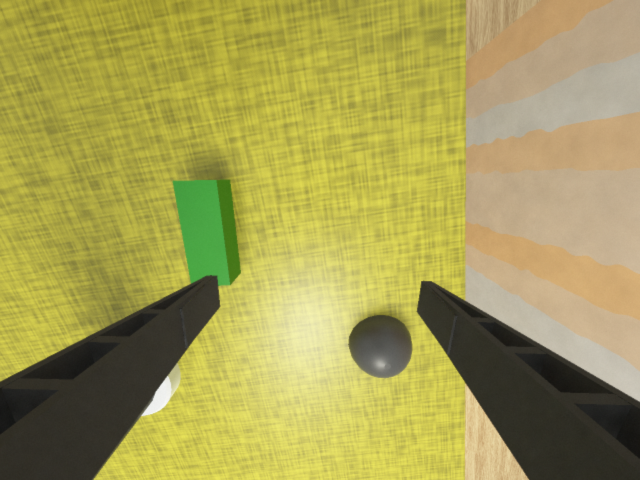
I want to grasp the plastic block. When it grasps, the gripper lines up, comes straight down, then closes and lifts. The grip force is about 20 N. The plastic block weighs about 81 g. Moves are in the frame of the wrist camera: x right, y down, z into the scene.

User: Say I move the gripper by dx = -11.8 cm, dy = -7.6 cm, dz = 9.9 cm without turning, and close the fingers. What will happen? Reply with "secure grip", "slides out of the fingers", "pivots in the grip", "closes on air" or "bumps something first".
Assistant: slides out of the fingers

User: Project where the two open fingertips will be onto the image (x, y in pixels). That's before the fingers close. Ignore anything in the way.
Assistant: (132, 178) and (233, 180)

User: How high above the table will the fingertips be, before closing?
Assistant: 1.0 cm
